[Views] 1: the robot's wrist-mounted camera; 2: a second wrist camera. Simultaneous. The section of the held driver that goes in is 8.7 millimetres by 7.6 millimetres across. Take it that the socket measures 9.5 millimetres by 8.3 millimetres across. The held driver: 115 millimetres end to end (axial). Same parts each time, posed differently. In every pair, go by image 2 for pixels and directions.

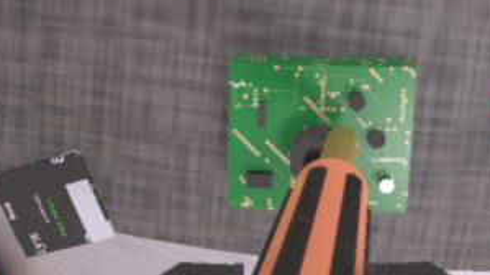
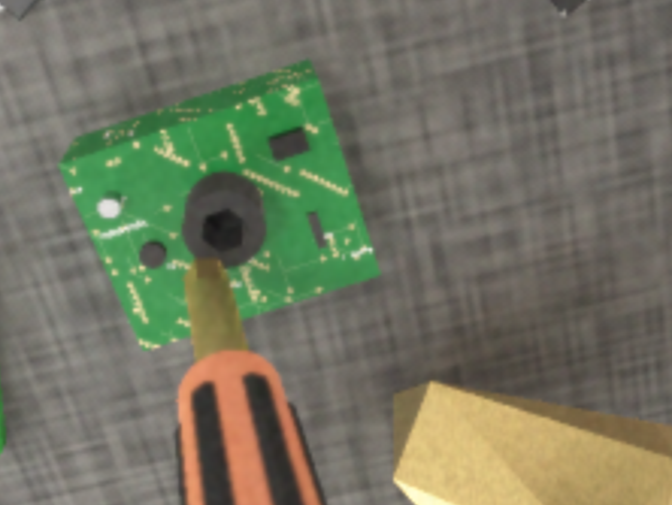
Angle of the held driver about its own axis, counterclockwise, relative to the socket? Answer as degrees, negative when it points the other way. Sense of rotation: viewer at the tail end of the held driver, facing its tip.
-18
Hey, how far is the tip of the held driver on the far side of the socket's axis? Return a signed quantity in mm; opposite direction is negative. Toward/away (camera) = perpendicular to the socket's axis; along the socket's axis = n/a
9.3
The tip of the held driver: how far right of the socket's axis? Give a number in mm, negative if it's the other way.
-3.2
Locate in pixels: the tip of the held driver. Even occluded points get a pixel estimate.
(205, 275)
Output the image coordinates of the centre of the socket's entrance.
(224, 230)
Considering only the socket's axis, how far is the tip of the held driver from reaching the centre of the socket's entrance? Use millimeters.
0.6 mm

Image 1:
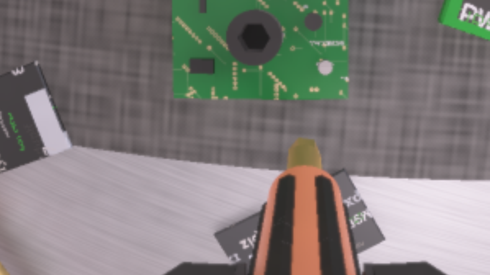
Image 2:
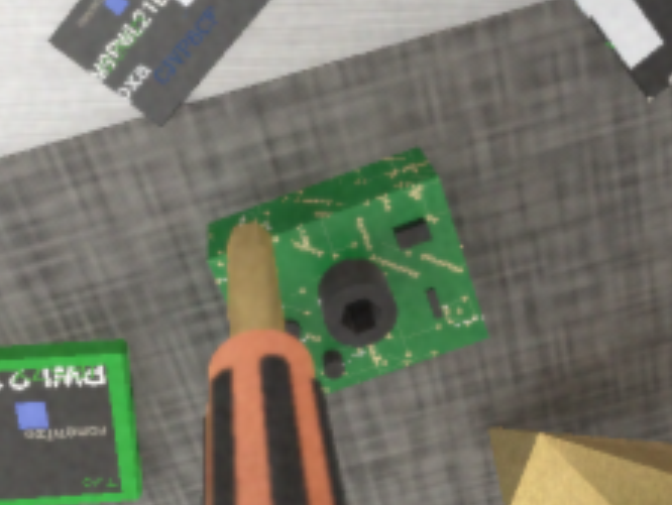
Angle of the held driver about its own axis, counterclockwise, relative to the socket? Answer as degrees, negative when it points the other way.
-9
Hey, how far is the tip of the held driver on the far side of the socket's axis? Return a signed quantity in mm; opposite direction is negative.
-28.4
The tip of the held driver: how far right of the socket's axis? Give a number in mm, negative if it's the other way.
-19.1
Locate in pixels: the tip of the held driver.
(249, 239)
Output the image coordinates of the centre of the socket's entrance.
(361, 316)
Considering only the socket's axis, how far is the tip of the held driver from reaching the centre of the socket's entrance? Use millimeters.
8.8 mm

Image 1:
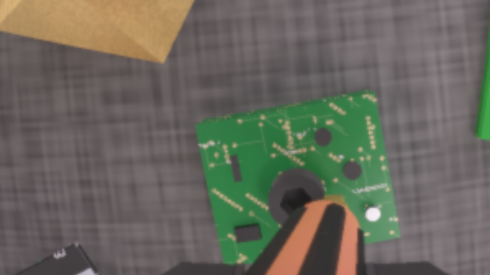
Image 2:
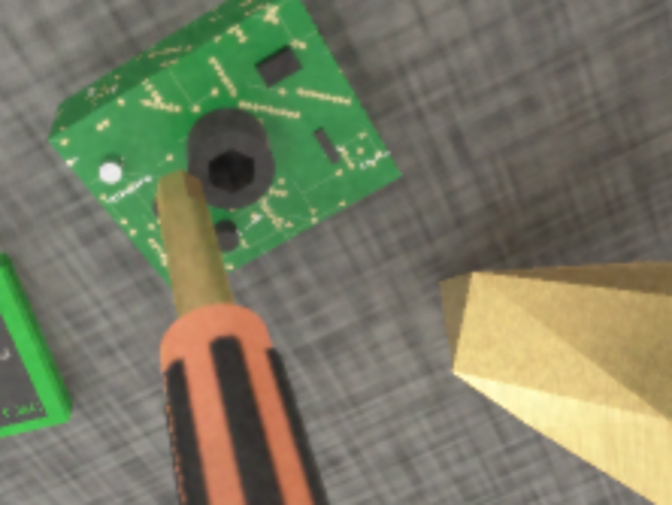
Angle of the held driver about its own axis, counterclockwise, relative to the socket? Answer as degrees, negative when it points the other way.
-10
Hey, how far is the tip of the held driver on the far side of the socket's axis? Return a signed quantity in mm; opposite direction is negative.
2.0
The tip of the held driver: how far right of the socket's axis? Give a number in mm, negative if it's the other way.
-10.1
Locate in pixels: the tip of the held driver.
(177, 187)
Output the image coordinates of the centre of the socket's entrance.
(231, 171)
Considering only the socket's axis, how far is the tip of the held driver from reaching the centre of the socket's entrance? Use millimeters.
0.6 mm

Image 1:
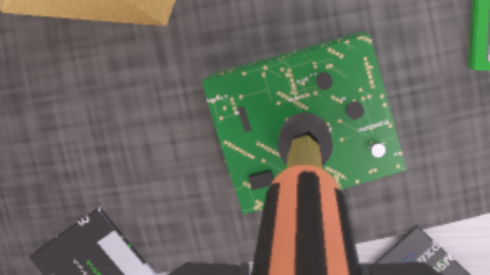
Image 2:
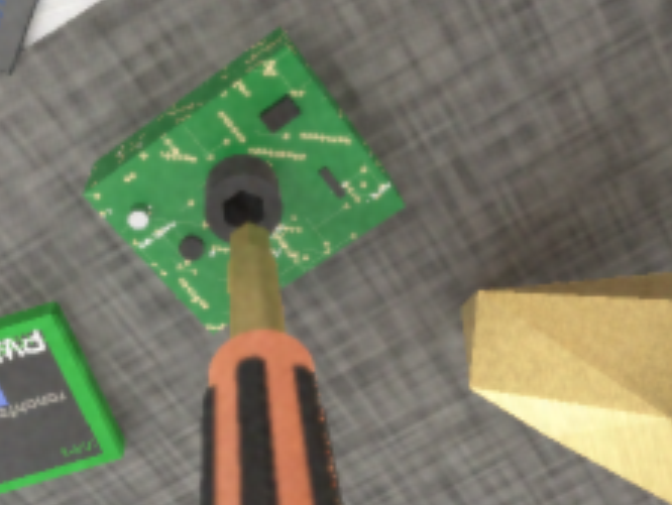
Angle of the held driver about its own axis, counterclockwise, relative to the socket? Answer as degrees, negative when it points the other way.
1
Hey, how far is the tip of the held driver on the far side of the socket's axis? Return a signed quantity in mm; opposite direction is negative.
1.5
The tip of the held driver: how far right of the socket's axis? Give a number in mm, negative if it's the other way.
0.8
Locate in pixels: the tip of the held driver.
(250, 241)
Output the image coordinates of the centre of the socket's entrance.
(243, 210)
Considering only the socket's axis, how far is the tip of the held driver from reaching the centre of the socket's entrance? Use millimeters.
10.8 mm

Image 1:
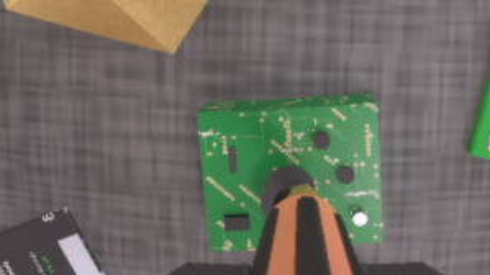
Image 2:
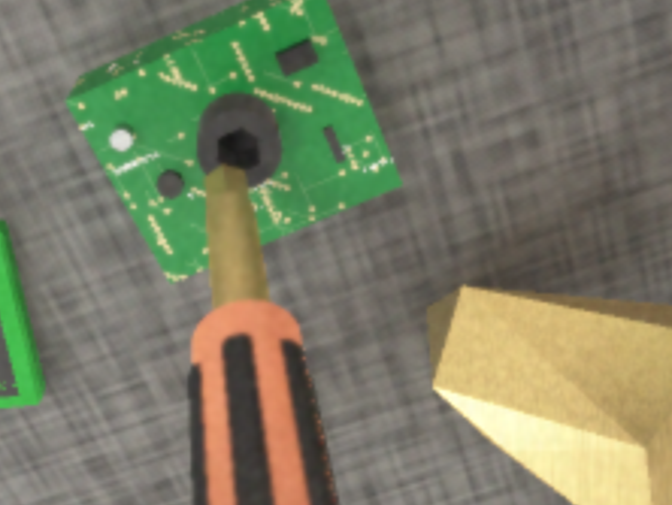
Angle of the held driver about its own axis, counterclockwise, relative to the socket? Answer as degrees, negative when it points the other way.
14
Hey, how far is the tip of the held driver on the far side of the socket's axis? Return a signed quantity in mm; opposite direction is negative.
4.3
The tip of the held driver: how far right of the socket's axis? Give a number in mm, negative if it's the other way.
-2.9
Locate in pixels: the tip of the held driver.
(226, 182)
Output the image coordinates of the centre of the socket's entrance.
(239, 151)
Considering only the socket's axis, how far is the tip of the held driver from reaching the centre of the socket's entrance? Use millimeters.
4.6 mm

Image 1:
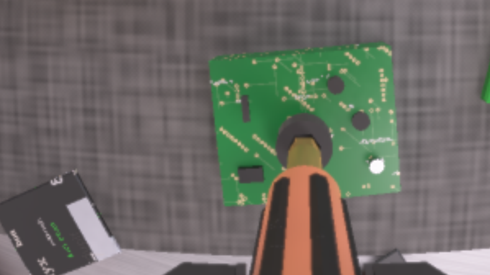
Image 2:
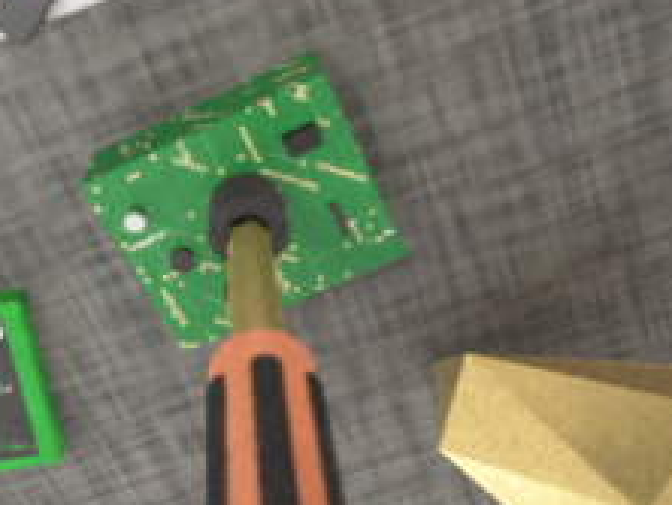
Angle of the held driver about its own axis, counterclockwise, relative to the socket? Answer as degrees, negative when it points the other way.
-5
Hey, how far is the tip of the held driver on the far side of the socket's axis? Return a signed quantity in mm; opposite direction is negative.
0.0
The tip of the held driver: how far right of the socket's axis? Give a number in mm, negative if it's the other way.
0.0
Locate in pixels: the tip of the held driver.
(249, 239)
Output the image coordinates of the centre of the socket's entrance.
(248, 233)
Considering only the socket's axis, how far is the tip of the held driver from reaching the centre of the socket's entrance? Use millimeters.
2.9 mm
